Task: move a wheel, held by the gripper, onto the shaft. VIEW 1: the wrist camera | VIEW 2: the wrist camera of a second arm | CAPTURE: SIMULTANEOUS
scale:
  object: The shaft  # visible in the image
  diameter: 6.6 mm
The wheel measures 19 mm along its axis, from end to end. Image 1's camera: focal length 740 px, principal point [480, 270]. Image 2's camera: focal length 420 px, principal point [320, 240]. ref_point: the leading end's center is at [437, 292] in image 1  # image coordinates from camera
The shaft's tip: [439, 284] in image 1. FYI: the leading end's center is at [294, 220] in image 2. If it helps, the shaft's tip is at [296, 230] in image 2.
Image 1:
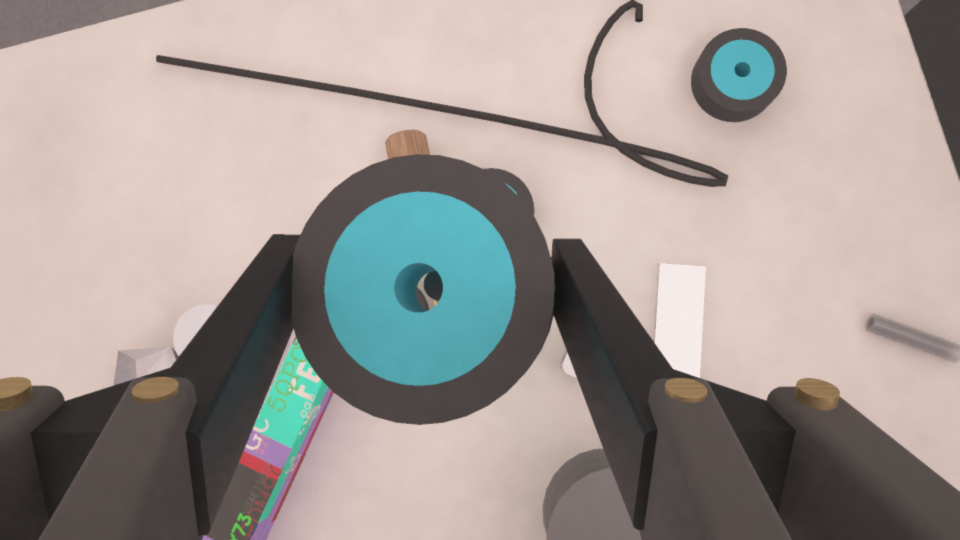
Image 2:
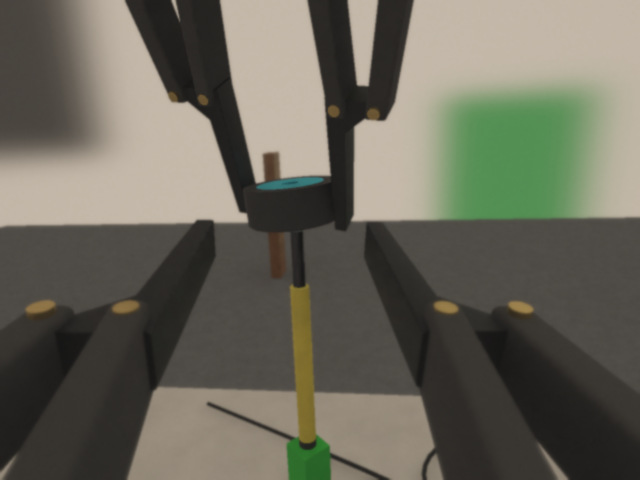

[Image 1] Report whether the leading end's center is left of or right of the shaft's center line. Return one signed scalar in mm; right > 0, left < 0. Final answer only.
0
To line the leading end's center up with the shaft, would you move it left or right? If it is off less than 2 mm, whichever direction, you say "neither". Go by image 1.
neither
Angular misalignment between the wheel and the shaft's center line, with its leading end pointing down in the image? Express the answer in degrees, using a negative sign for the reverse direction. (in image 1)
-2.5
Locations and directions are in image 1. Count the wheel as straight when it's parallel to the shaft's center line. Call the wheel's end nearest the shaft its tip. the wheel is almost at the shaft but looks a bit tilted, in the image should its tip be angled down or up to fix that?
its tip should be angled down.
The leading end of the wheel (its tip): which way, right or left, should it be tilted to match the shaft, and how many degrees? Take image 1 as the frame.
Left, 3.4°
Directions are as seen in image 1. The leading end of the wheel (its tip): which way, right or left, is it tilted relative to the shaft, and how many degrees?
Right, 3.4°
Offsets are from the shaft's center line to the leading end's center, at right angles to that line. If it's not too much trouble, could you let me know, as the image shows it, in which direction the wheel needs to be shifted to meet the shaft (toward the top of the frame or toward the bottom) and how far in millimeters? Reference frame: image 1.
Toward the top of the frame, 2 mm
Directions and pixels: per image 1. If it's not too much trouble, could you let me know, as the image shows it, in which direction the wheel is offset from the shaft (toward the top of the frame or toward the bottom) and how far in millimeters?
Toward the bottom of the frame, 2 mm
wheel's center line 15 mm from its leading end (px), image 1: [422, 288]
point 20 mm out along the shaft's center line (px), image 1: [426, 273]
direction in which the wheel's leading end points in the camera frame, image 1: [0.12, 0.07, 0.99]
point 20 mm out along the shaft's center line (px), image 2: [294, 191]
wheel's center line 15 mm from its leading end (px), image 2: [291, 190]
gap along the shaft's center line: 6 mm
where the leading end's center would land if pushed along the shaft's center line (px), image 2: [295, 231]
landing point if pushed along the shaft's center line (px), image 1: [441, 294]
